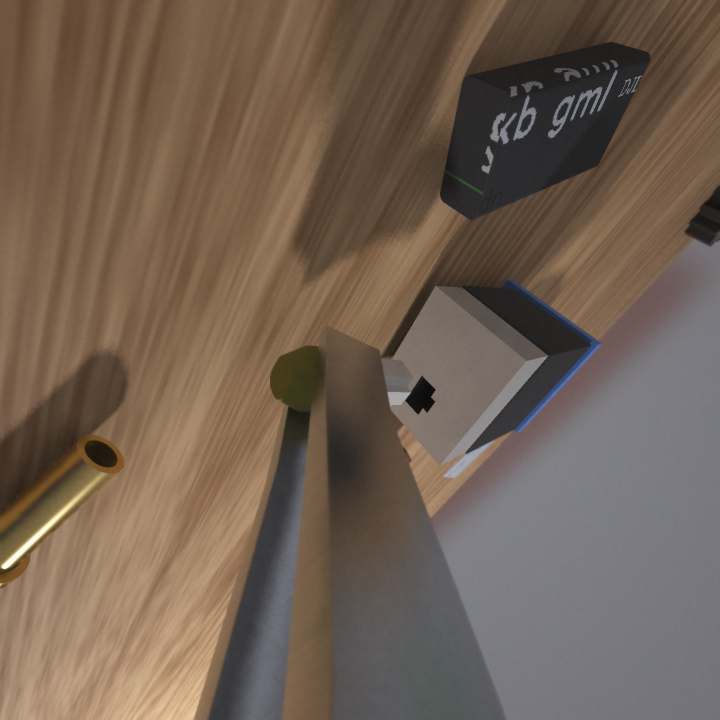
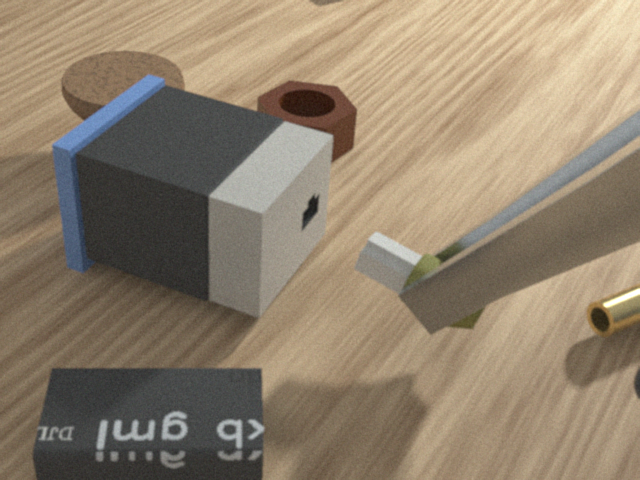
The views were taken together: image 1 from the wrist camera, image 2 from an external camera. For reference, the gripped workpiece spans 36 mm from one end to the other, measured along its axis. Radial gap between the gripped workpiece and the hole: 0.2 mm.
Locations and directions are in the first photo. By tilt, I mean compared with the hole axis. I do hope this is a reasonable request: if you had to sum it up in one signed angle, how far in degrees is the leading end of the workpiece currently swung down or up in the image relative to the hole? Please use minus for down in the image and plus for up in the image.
-11°
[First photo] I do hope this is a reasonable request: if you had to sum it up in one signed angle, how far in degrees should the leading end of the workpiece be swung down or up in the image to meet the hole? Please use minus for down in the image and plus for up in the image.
+11°
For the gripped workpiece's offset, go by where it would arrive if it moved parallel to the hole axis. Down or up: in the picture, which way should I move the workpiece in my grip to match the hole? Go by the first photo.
down
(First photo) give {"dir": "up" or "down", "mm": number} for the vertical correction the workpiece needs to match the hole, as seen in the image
{"dir": "down", "mm": 5.0}
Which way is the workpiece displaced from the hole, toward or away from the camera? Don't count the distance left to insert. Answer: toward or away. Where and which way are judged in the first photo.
toward
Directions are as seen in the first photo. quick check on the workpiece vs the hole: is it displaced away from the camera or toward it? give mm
toward the camera, 10.5 mm
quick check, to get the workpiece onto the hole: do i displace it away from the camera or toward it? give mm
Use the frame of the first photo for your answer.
away from the camera, 10.5 mm
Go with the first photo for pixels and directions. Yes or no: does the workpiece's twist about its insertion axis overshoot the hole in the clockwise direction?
Yes
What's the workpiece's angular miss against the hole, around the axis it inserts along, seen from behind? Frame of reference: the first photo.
4 degrees clockwise
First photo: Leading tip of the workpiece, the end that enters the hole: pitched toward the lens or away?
Toward the lens
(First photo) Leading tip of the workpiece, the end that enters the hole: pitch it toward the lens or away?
Away
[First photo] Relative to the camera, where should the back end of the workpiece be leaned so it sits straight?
Toward the camera
